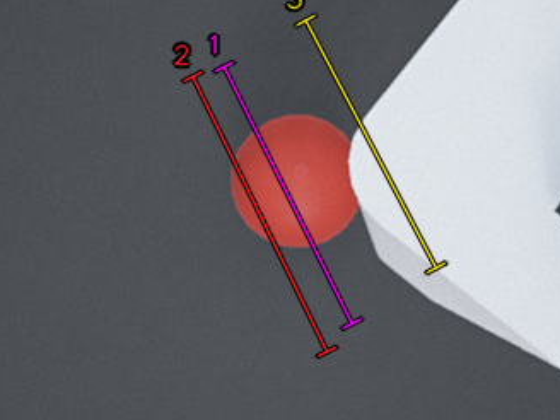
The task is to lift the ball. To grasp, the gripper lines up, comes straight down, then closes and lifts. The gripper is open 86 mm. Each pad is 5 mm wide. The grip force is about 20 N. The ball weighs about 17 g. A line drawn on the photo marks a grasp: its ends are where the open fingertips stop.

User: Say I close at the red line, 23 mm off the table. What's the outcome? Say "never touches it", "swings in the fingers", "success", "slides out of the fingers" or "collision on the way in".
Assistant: slides out of the fingers
